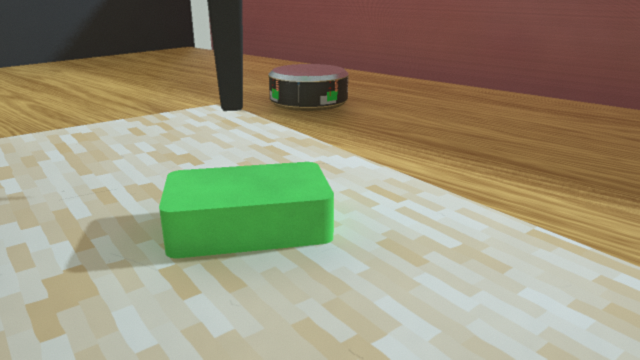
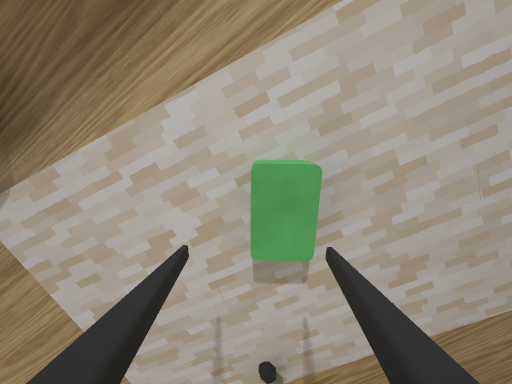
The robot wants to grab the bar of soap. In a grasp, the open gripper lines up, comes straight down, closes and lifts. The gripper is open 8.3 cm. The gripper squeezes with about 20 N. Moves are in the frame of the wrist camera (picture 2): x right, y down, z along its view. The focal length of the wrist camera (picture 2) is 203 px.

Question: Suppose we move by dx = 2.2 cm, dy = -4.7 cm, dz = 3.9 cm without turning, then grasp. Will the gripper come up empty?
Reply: No

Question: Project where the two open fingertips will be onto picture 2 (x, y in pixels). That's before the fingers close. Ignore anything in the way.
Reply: [232, 178] and [336, 179]

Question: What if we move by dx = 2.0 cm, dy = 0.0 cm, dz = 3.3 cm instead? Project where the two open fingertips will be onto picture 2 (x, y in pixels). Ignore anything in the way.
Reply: [228, 238] and [337, 240]

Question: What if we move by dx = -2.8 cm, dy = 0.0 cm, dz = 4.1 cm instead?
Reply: [170, 236] and [273, 237]
